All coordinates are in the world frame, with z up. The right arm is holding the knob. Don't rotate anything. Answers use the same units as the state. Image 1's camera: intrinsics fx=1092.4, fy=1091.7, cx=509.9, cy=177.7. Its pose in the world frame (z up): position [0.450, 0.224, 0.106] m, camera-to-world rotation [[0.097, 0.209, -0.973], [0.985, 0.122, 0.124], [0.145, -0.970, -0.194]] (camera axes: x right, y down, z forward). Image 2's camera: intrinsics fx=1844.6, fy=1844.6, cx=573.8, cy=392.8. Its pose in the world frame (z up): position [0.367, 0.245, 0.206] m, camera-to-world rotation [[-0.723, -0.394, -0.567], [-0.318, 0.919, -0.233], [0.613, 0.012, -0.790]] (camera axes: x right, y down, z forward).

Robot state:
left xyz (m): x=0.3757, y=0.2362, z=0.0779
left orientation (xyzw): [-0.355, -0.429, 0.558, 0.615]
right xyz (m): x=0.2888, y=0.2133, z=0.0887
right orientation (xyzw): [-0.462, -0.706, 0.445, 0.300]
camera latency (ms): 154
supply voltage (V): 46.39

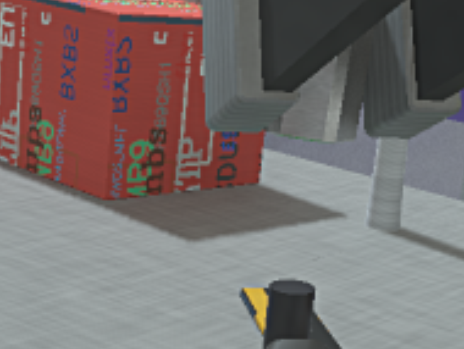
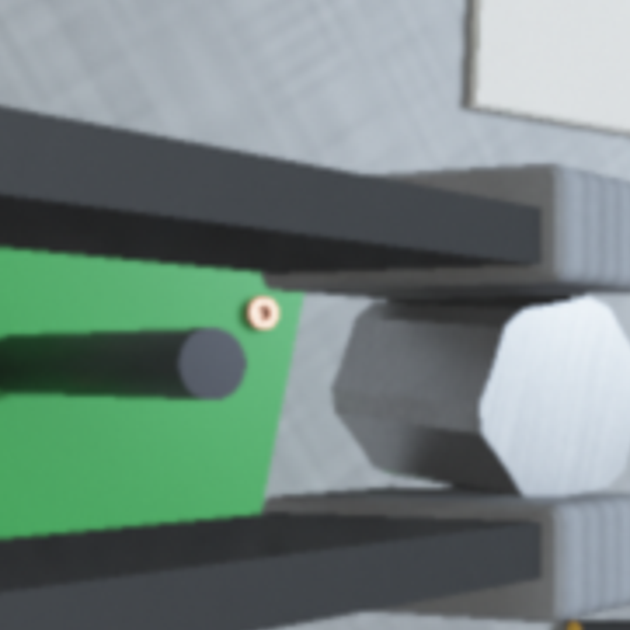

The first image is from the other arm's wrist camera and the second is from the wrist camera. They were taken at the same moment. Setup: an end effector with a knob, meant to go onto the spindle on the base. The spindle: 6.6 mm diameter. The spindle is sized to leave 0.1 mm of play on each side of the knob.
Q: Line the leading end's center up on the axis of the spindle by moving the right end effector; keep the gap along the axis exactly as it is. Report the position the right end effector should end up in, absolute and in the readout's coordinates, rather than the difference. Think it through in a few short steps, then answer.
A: Now at x=0.2888, y=0.2133, z=0.0887
Move by x=0.0073, y=0.0015, z=0.0000
x: 0.2888 + 0.0073 = 0.2961
y: 0.2133 + 0.0015 = 0.2148
z: 0.0887 + 0.0000 = 0.0887
Answer: x=0.2961, y=0.2148, z=0.0887
